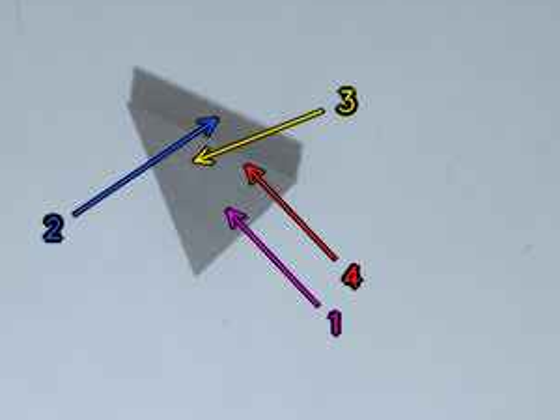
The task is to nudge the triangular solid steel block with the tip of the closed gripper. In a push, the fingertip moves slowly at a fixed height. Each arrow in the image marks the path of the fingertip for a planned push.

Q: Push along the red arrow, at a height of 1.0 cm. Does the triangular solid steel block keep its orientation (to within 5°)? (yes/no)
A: no
